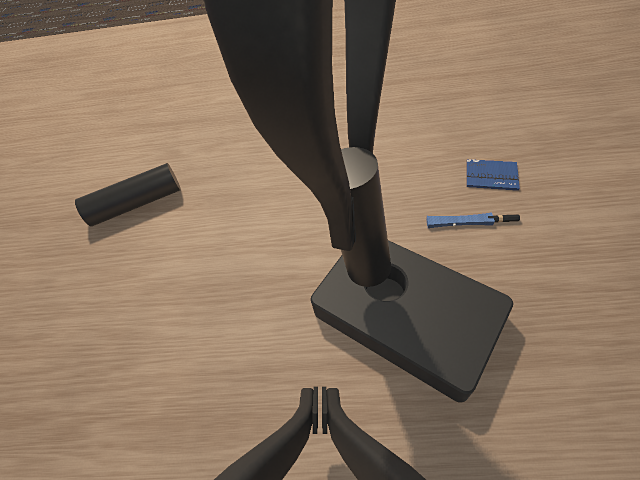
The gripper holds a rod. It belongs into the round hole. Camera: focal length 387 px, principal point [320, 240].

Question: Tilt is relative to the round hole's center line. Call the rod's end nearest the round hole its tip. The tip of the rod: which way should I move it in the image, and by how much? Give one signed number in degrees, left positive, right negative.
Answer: 5.9°
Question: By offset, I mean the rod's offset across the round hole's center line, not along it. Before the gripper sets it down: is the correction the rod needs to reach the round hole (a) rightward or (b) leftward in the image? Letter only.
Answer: a
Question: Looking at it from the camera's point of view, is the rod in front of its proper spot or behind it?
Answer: front
